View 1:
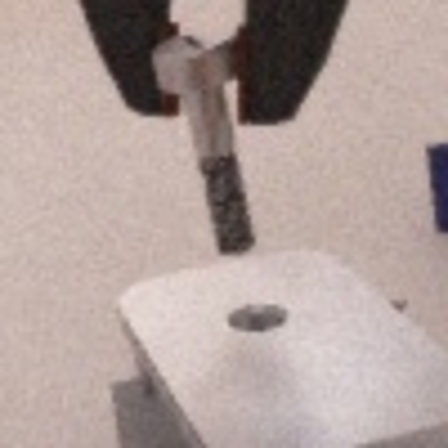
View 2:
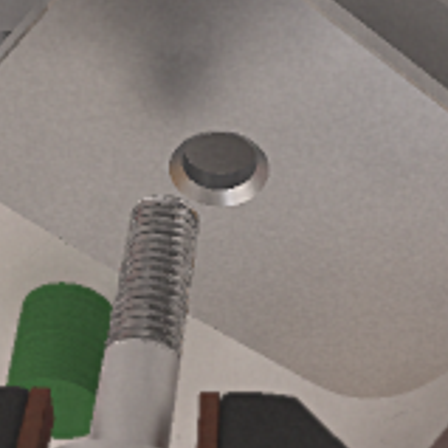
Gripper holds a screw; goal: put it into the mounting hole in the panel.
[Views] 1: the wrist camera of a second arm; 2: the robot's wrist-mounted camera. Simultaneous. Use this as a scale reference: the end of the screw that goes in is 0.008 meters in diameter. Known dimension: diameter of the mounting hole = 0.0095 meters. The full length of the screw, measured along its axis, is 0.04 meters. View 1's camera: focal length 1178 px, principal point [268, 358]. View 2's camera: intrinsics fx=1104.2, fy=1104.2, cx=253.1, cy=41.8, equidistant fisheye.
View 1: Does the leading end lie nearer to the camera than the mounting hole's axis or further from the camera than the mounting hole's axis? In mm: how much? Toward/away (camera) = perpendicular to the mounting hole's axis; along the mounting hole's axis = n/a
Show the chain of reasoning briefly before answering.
View 1: leading end at [236, 247], mounting hole at [258, 317]
View 2: leading end at [165, 216], mounting hole at [219, 169]
Let g be the gap along the axis, d the offset away from view 1's camera, and s the offset to the right in view 1
s ≈ -2.9 mm
In view 1 it looks 13.7 mm out along the axis: 0.9 g + 0.43 d = 13.7
In view 2 it looks 5.5 mm out along the axis: 0.65 g - 0.62 d - 0.43 s = 5.5
Solving: g = 12.3 mm, d = 6.1 mm
Answer: 6.1 mm further

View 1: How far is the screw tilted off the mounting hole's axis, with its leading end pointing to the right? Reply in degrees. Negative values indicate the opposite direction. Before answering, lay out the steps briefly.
Leading end at [236, 247]
30 mm back along its center line: [205, 98]
If it were straight, that would be at [221, 94]
The difference has a component of 16.7 px to the left
At about 5.52 px/mm, that's 16.7 / 5.52 = 3.0 mm
Its rear end leans asin(3.0 / 30) = 6° that way, so its leading end points to the right
Answer: 6

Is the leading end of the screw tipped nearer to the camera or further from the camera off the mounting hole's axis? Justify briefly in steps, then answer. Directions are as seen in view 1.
If it were straight, the screw would be seen about 68° from end-on
It's seen about 66° from end-on
Its rear end leans 68 - 66 = 2° nearer to the camera, so its leading end points further from the camera
Answer: Further
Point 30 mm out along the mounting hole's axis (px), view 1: [244, 168]
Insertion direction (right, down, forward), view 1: [0.08, 0.89, 0.46]
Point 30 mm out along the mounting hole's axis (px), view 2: [212, 357]
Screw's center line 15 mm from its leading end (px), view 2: [148, 322]
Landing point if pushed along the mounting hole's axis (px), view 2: [172, 147]
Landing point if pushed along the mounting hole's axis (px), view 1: [242, 305]

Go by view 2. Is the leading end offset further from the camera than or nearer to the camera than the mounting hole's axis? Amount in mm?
3.1 mm nearer
